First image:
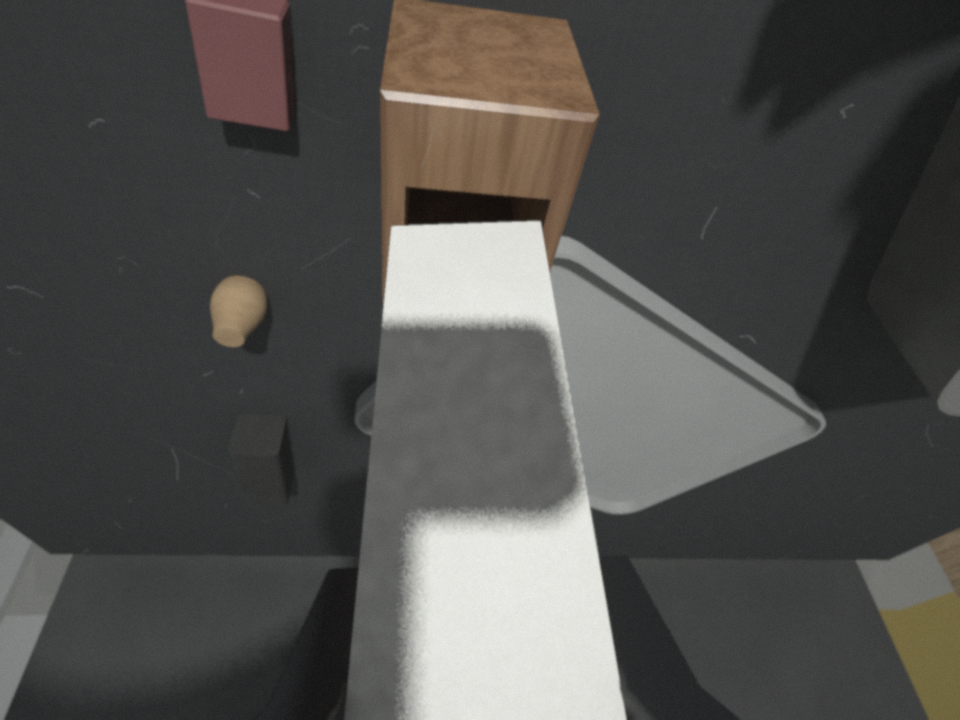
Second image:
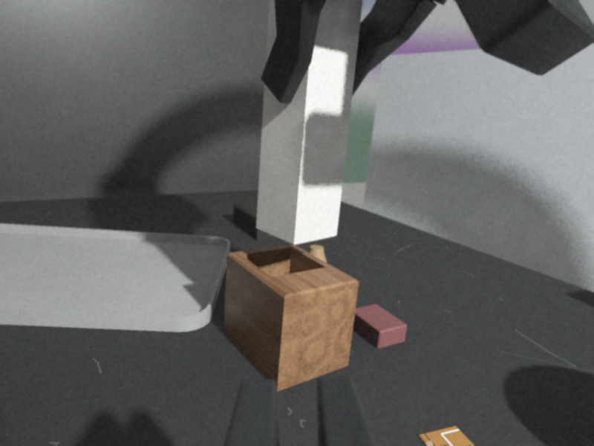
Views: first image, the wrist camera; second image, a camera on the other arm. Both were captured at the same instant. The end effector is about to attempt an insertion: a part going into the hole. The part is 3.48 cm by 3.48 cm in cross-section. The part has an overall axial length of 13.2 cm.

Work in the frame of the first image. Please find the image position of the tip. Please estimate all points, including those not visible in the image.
(468, 275)
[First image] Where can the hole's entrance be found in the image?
(470, 249)
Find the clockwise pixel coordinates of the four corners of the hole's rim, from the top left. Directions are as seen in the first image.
(405, 186), (551, 199), (523, 300), (402, 292)
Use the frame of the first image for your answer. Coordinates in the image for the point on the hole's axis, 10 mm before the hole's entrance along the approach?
(471, 273)
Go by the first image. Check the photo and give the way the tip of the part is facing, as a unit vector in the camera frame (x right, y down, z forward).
[-0.04, -0.79, 0.62]
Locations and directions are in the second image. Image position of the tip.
(296, 233)
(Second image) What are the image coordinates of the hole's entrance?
(282, 260)
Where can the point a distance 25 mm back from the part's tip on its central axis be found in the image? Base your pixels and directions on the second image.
(299, 193)
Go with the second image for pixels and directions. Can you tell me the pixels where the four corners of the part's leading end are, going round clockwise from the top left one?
(258, 229), (297, 223), (333, 236), (294, 245)
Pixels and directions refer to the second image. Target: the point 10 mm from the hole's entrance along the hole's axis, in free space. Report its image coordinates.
(283, 245)
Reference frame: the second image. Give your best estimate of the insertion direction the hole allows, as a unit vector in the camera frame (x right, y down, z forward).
[-0.08, 0.96, 0.27]
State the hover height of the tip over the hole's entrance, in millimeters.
20.8
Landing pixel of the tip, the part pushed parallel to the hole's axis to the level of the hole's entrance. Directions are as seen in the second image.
(293, 265)
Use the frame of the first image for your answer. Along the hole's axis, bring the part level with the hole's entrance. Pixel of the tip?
(466, 224)
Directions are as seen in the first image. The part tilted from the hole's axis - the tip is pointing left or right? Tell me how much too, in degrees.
0 deg
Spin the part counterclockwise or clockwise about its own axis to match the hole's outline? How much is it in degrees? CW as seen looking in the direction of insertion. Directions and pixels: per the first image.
8 deg clockwise
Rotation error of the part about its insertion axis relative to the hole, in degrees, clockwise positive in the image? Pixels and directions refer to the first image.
-8
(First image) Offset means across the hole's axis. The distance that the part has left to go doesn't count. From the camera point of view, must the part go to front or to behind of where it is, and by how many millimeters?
To behind, 9.3 mm
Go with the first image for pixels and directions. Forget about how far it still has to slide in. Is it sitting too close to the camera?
Yes
